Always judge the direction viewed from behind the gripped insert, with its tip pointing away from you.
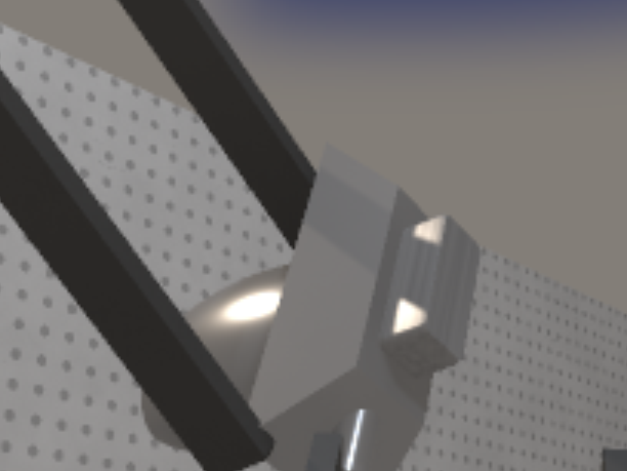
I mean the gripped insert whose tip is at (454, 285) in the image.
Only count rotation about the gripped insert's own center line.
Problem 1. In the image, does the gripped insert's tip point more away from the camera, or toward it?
Toward

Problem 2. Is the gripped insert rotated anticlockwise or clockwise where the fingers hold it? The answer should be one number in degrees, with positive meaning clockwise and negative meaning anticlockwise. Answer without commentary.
22.6
